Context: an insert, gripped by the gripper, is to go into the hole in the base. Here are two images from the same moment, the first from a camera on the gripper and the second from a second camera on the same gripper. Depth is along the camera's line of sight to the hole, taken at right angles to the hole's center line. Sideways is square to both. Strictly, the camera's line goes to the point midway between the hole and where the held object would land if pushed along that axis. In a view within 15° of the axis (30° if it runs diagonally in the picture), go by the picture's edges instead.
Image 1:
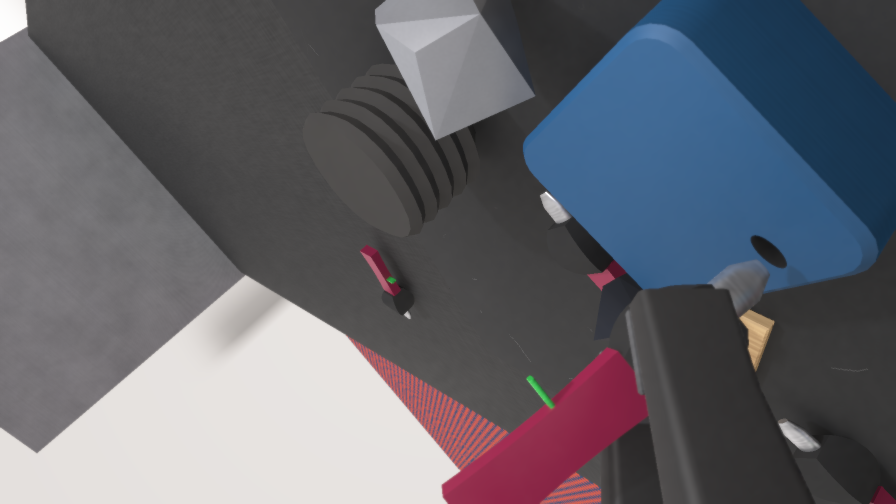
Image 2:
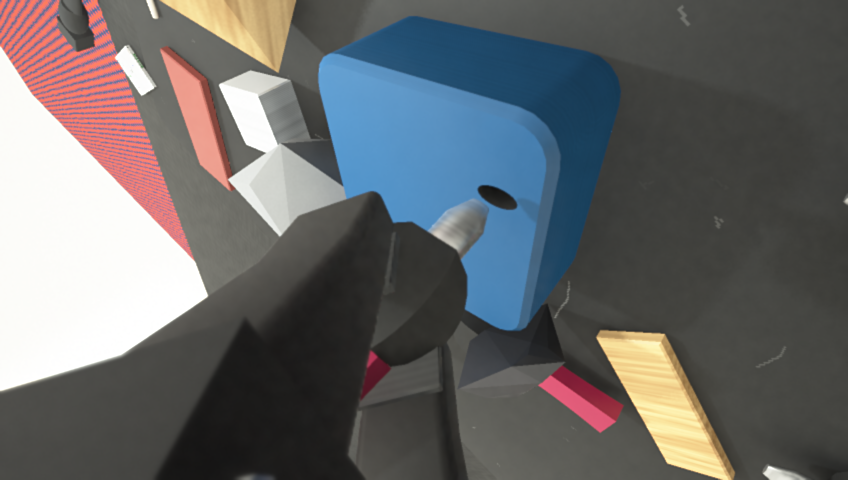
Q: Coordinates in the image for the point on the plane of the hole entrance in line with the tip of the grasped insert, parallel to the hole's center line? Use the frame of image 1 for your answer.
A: (776, 248)
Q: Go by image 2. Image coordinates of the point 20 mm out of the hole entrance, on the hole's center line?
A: (436, 257)
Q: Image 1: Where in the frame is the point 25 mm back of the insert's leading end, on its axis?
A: (665, 348)
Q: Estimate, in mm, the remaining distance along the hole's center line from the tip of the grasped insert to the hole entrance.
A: 6 mm
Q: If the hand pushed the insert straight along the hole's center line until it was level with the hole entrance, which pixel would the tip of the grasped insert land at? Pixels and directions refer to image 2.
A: (496, 188)
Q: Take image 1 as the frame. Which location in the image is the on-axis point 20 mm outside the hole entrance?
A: (719, 321)
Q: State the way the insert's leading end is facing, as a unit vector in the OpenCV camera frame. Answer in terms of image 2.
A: [0.65, -0.72, 0.24]
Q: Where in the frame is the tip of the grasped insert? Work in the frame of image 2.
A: (480, 204)
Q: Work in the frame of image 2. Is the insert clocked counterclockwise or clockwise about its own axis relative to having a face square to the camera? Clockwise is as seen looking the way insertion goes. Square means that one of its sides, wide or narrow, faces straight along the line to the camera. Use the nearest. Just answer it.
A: Counterclockwise
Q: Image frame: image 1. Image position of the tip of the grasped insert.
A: (762, 267)
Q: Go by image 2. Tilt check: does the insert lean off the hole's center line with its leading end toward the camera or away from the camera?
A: Toward
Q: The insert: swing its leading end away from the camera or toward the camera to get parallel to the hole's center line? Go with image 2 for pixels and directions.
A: Away
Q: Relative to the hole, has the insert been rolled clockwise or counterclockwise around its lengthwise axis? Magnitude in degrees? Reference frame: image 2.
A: 1 deg counterclockwise
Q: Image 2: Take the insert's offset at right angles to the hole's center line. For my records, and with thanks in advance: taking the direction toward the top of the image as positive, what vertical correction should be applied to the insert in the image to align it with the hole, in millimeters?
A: -1 mm
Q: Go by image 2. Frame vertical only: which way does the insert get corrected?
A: Toward the bottom
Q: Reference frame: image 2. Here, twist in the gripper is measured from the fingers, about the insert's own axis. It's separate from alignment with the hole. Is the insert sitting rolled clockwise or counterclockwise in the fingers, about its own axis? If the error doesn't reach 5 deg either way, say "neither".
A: Clockwise
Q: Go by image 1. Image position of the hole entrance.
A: (768, 251)
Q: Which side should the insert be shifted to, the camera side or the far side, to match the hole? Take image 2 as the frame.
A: The far side, 2 mm.
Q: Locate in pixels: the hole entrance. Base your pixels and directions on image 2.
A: (496, 197)
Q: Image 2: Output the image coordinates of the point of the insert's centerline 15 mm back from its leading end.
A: (429, 261)
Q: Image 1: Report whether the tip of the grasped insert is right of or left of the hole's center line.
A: Right
